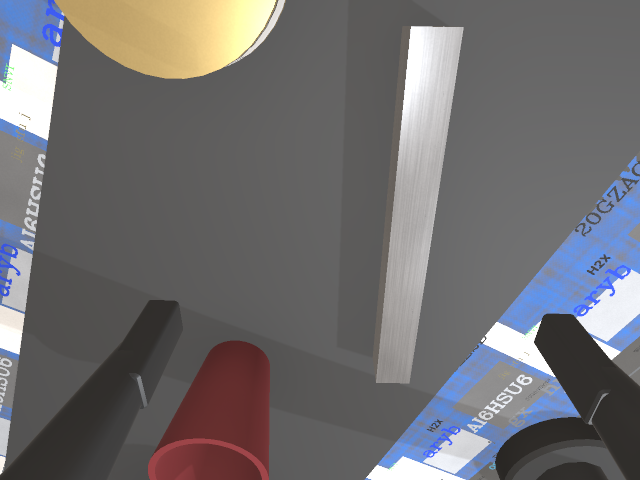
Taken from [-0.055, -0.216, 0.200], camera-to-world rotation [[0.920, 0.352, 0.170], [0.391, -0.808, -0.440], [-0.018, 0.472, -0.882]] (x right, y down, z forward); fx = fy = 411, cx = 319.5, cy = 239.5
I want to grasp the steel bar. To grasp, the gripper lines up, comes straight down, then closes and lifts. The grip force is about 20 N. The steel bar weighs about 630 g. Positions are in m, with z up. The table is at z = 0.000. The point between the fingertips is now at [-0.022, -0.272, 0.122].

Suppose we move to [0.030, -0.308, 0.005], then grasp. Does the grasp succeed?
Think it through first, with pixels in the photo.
Open fingertips: [326, 259] and [481, 265]
Their height above the table: 0.005 m
Way in: clear.
The fingers overlap it by 0.016 m from their tips.
Width at the pads: 0.020 m
Once gripped, the pads press on it head-on.
Weight: about 630 g
Center of mass: [406, 234], 0.020 m horizontally from the middle of where it's gripped
The pads can hold that.
Answer: Yes
